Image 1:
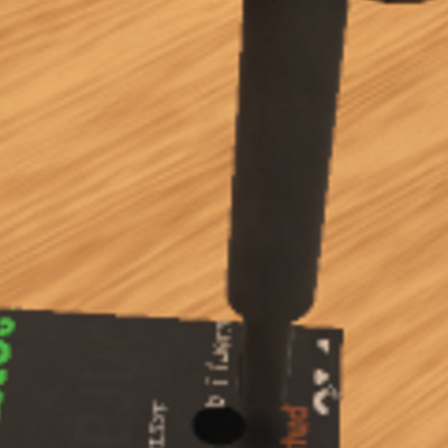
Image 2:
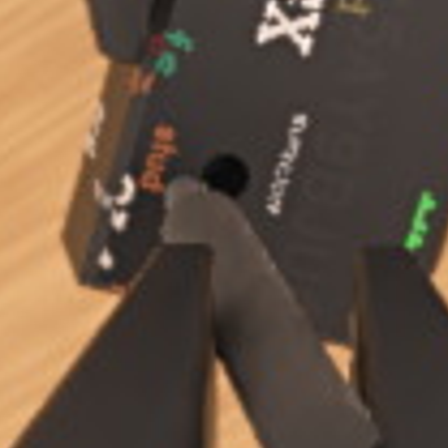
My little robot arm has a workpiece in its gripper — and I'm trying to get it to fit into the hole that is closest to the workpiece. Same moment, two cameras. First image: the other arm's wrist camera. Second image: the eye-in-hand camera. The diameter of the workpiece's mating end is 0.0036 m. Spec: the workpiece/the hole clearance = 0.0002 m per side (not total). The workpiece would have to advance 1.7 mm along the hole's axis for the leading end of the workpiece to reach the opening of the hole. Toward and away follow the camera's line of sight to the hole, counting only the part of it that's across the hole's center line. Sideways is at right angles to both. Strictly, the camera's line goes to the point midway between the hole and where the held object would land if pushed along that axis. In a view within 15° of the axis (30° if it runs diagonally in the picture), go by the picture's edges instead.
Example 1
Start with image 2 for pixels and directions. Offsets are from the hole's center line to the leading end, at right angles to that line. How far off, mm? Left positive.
3.5 mm

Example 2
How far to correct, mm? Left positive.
-3.5 mm

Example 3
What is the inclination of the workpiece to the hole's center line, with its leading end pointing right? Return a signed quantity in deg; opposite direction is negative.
0

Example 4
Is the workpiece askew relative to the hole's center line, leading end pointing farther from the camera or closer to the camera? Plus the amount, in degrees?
0°

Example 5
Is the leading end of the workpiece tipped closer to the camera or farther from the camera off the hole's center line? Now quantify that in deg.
0°
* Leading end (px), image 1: (261, 390)
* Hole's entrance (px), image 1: (218, 425)
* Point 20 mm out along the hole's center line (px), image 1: (228, 216)
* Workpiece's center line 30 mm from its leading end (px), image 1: (291, 48)
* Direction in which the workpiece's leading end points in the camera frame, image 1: [0.00, 0.61, 0.79]
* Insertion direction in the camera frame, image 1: [0.01, 0.61, 0.79]
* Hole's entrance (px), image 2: (225, 177)
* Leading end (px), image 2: (185, 198)
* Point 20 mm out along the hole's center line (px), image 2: (270, 245)
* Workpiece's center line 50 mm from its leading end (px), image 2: (303, 412)
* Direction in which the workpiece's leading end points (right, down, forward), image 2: [-0.19, -0.31, 0.93]
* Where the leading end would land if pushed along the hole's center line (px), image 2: (182, 192)
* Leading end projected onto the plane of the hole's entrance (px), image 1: (260, 407)

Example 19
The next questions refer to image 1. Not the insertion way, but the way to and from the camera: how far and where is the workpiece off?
2.0 mm too far from the camera
